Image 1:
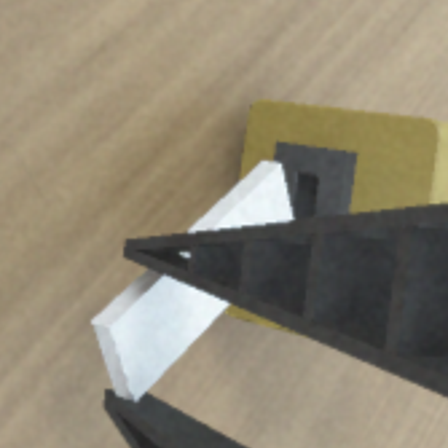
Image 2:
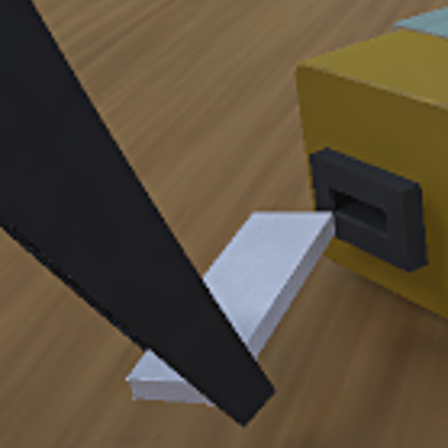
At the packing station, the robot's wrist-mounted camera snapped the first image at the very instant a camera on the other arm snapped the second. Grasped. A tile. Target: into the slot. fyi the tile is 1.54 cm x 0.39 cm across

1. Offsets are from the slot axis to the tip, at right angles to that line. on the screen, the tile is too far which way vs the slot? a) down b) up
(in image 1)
b
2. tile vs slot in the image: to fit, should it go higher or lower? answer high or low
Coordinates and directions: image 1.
low
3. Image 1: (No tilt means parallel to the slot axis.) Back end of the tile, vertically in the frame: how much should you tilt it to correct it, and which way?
34°, up
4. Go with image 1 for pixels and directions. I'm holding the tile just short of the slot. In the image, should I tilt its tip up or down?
Down
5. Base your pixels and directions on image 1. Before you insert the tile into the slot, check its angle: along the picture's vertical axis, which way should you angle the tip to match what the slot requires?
Down
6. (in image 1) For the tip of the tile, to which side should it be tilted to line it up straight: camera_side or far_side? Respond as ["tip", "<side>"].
["tip", "far_side"]
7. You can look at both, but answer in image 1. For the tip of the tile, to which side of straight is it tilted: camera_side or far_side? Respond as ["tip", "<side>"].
["tip", "camera_side"]
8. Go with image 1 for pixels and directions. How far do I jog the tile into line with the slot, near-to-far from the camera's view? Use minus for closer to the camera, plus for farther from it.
+1.8 mm
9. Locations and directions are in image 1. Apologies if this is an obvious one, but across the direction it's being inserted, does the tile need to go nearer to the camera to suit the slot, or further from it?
further
